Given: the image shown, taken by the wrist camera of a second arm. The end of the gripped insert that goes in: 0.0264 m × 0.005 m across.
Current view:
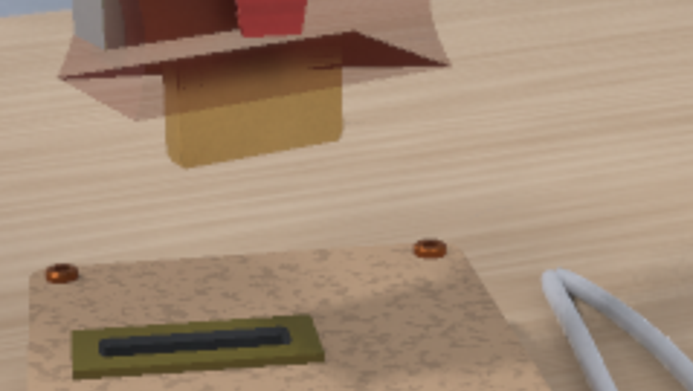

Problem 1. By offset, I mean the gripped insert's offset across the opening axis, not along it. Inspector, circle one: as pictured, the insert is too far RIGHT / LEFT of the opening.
Right

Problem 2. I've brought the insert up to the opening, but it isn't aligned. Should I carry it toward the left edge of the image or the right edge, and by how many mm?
The left edge, 10.1 mm

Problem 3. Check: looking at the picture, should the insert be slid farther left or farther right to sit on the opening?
Farther left
